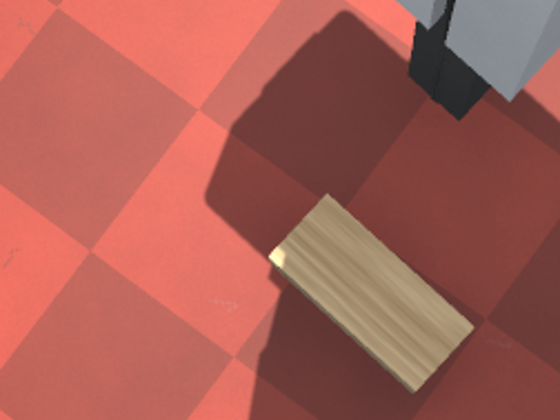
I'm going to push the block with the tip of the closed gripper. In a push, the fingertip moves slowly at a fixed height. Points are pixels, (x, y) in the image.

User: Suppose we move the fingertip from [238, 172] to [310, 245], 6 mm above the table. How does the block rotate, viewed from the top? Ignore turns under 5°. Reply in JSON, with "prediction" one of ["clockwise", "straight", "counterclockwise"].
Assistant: {"prediction": "straight"}
